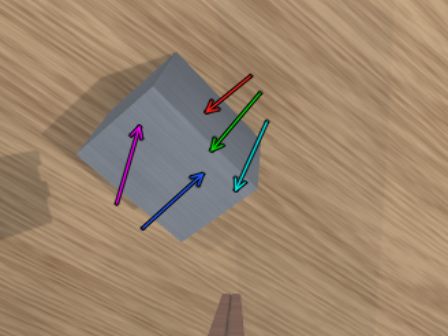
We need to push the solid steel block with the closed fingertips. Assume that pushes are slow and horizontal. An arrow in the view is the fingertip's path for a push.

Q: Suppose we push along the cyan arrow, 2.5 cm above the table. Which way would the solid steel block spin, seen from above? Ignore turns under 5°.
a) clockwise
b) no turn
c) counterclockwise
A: a
